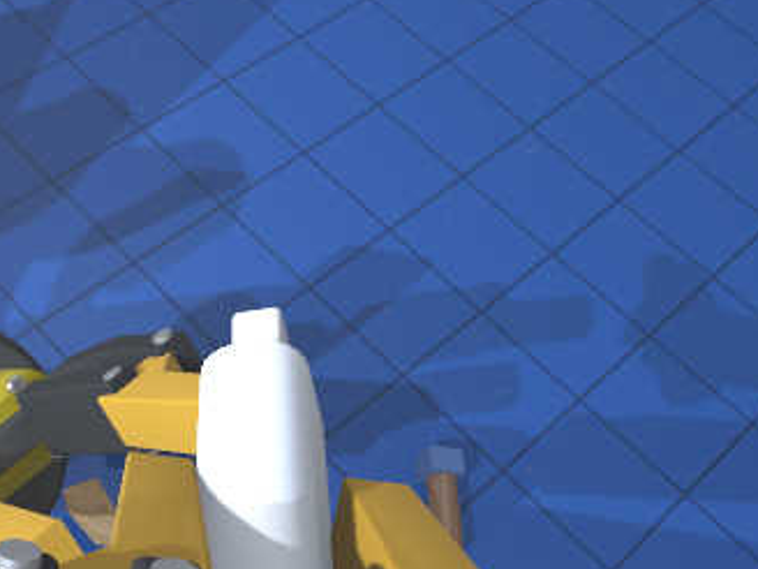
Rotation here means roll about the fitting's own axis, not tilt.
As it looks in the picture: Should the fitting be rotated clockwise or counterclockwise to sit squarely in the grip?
clockwise
